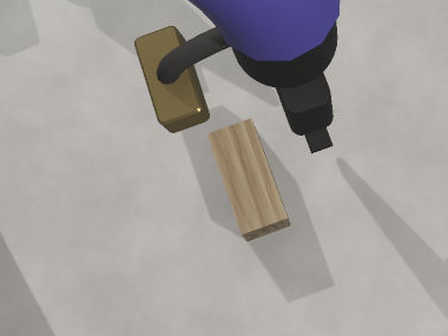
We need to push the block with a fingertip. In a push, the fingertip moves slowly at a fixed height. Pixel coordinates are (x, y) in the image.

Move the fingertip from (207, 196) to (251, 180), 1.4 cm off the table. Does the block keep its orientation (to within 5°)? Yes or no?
Yes
